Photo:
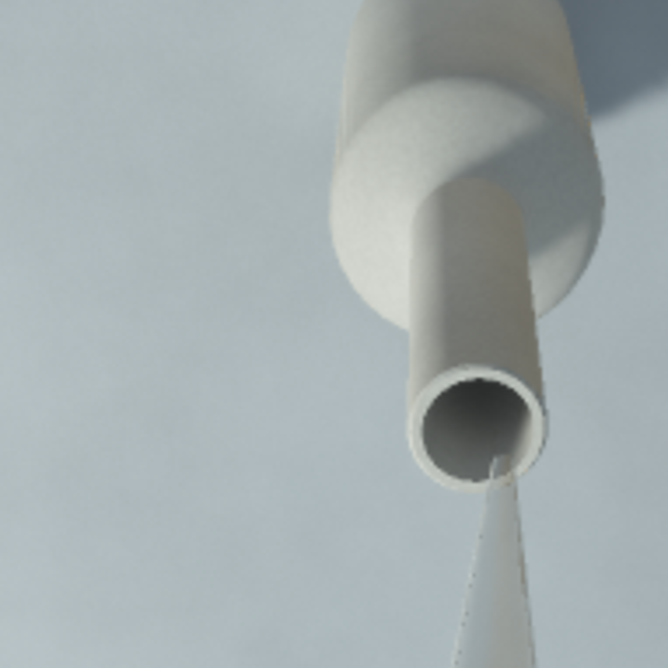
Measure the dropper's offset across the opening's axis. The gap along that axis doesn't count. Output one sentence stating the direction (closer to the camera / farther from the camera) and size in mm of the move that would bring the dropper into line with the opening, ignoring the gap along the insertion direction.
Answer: Move it 8.5 mm farther from the camera.
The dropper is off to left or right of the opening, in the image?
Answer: Right
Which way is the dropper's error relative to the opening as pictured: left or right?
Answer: Right
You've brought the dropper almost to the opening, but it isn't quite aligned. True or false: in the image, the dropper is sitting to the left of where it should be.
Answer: False
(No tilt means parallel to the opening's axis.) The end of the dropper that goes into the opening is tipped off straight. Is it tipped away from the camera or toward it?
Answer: toward
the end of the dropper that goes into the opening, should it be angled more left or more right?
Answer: left
